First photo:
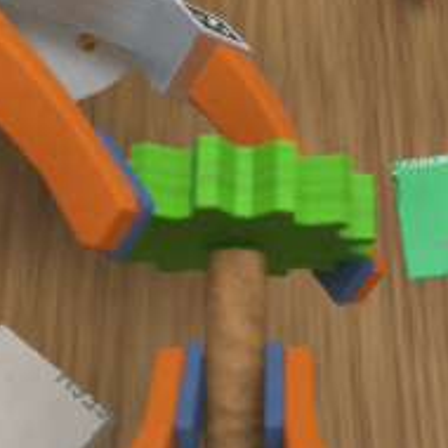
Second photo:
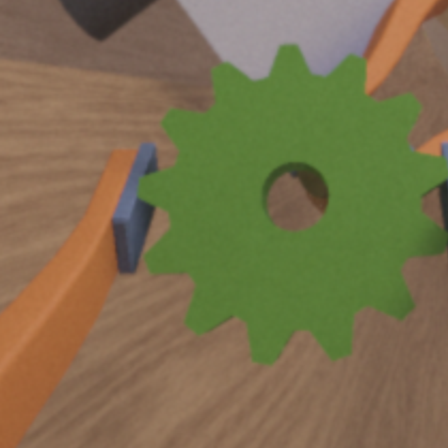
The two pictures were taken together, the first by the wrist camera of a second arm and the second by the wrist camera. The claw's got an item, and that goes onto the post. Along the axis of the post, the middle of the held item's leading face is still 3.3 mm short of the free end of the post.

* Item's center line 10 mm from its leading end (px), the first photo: [233, 185]
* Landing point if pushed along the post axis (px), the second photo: [300, 203]
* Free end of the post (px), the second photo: [325, 169]
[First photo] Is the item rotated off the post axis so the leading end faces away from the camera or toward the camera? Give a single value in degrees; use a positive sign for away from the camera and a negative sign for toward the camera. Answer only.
2
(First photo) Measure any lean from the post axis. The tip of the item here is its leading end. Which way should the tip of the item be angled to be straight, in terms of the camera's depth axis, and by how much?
Toward the camera, 2°
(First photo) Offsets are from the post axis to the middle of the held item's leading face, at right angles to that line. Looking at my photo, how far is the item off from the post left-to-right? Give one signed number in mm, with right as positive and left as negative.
-1 mm
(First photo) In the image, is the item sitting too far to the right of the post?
No
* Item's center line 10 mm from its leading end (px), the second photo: [295, 196]
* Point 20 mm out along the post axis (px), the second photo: [320, 156]
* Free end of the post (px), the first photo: [236, 257]
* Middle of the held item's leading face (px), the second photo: [299, 202]
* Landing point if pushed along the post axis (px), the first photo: [231, 267]
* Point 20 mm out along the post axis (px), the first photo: [237, 131]
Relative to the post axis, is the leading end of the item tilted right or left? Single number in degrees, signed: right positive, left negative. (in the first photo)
-1
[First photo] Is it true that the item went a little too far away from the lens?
Yes
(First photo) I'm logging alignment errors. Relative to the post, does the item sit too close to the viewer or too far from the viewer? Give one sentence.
It sits too far from the viewer.
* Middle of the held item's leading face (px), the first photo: [231, 247]
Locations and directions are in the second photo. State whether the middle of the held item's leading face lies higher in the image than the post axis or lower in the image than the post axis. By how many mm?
Lower, 5 mm
